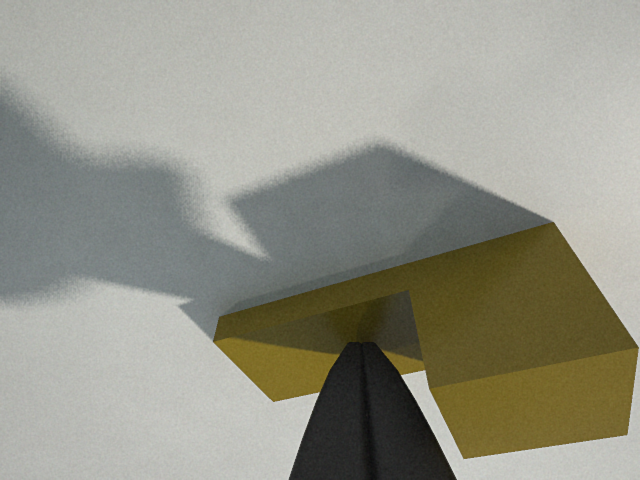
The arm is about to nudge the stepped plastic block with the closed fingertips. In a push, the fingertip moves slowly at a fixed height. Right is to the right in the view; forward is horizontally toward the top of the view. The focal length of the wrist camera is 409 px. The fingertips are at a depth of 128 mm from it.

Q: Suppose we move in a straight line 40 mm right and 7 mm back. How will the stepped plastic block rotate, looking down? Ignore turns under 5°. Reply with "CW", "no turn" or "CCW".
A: CCW
